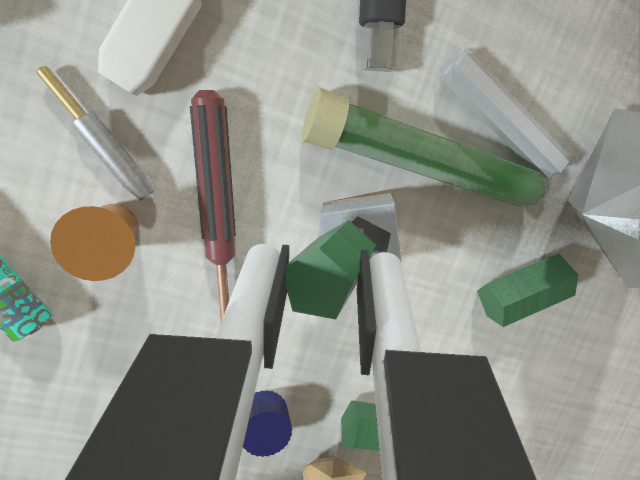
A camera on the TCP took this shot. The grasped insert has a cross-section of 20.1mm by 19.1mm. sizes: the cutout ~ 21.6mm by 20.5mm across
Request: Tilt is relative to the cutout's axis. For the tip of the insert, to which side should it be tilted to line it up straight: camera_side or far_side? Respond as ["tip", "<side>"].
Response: ["tip", "camera_side"]
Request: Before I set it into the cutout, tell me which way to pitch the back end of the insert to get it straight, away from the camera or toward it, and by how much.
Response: Away from the camera by 2°
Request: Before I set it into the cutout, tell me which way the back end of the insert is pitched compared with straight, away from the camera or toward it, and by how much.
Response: Toward the camera by 2°
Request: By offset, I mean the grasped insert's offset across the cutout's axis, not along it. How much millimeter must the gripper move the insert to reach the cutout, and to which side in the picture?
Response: 6 mm to the right
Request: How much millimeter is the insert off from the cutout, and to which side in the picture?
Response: 6 mm to the left
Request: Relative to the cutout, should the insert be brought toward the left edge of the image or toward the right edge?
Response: It should be brought toward the right edge.
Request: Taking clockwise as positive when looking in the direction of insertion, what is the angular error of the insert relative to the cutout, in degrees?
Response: 13°
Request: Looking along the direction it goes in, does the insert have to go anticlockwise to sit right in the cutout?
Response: Yes
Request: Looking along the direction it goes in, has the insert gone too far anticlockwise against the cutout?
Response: No
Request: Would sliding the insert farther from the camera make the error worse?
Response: No
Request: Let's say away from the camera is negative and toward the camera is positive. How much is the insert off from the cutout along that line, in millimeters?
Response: +1 mm
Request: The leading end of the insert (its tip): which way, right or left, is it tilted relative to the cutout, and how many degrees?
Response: Right, 11°
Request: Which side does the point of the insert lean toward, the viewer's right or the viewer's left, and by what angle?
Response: The viewer's right, 11°
